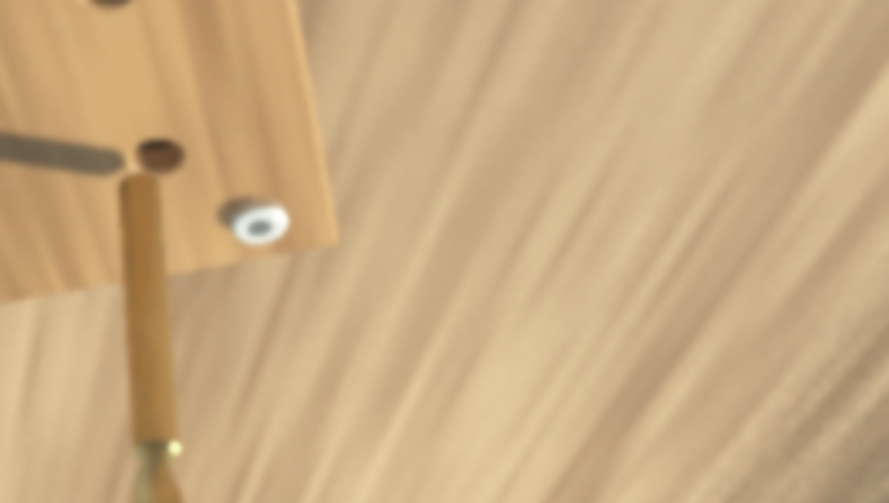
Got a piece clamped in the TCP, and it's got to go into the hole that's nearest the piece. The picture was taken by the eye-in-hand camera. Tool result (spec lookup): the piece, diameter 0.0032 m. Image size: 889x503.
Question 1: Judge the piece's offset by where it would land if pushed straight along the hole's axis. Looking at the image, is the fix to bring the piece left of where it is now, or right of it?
The fix is to bring it right.

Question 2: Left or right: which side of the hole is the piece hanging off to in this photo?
left

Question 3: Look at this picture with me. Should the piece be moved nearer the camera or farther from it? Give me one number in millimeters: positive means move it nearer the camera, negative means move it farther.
+0.8 mm

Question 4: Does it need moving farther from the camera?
No.

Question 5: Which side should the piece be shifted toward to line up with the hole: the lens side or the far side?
the lens side
